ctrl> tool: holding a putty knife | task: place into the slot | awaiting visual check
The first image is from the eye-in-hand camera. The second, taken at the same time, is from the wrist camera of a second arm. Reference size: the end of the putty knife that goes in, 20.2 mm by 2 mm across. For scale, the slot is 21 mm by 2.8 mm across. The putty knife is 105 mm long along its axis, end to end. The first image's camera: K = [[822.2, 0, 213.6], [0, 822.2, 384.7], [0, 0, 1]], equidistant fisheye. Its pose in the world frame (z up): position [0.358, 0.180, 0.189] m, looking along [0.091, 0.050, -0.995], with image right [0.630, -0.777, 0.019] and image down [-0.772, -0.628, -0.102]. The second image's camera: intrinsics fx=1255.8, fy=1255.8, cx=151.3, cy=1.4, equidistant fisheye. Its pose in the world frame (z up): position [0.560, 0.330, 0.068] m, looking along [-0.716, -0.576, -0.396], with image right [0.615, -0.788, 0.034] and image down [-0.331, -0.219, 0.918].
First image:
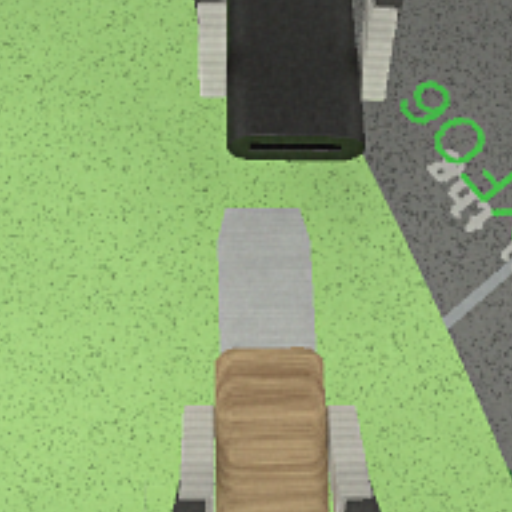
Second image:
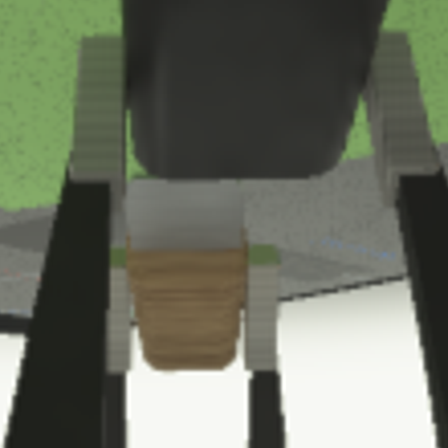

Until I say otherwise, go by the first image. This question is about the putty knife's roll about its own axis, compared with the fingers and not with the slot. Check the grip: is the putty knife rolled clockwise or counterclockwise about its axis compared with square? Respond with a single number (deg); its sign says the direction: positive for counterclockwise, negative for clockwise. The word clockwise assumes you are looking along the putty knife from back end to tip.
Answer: 0

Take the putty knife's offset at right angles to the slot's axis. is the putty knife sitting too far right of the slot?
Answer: no

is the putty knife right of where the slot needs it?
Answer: no

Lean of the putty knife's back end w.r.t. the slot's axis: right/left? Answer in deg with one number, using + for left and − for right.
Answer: -1
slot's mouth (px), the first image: (295, 147)
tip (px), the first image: (262, 208)
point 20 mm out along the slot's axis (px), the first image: (298, 226)
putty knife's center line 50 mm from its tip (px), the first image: (270, 431)
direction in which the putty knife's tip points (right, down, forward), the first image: [-0.02, -0.97, 0.23]
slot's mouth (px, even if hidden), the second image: (237, 145)
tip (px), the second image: (183, 175)
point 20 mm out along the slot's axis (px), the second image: (231, 194)
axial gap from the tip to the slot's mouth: 15.1 mm
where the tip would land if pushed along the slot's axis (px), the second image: (184, 137)
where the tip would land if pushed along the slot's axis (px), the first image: (261, 150)
